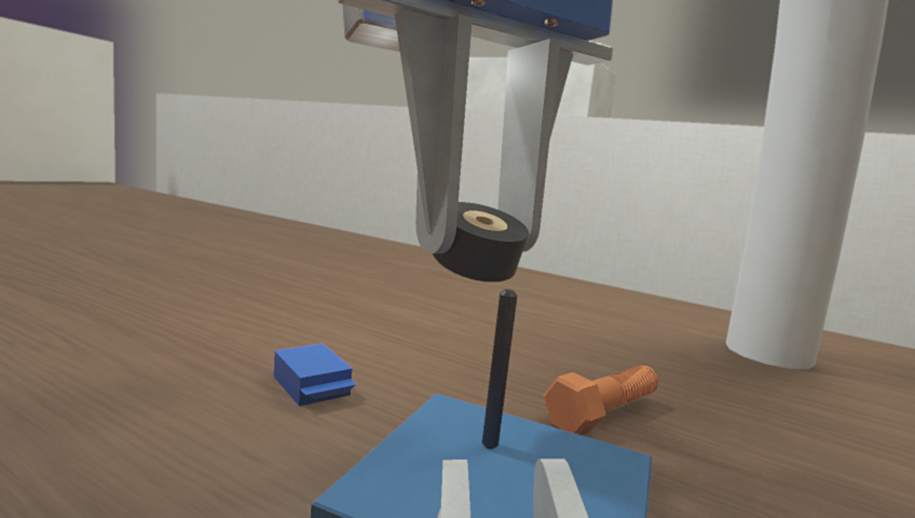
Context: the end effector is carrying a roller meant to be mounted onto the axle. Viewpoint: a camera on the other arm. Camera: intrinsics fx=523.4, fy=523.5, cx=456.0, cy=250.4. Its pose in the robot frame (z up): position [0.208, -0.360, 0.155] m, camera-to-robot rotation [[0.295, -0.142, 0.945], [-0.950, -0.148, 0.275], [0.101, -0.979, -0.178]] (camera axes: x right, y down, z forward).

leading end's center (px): [473, 260]
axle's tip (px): [509, 290]
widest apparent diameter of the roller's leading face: 87 px
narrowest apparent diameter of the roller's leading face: 36 px
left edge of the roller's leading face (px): [431, 248]
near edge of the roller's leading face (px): [467, 279]
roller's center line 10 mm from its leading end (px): [479, 239]
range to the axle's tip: 20.0 cm
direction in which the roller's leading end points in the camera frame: [-0.25, 0.88, 0.41]
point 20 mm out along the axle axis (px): [515, 238]
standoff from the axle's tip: 6 mm
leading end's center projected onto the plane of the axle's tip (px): [471, 274]
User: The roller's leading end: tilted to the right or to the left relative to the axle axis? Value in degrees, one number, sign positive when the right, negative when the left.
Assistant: -10
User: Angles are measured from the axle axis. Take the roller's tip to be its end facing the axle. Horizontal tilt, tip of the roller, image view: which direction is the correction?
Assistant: Right
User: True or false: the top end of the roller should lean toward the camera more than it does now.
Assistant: False
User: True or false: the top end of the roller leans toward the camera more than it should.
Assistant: True
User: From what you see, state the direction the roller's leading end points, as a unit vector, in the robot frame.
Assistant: [0.19, 0.22, -0.96]
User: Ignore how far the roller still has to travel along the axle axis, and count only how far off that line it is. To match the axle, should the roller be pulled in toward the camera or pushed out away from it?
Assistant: Pulled in
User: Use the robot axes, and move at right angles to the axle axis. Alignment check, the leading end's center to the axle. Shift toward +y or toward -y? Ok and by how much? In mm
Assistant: 19 mm -y
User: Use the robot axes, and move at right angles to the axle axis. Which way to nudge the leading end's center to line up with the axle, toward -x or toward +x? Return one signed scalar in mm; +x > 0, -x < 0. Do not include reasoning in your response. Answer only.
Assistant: -16
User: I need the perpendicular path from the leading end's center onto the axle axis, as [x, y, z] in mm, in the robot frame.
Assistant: [-15.9, -19.3, 0.0]
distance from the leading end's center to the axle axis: 25 mm
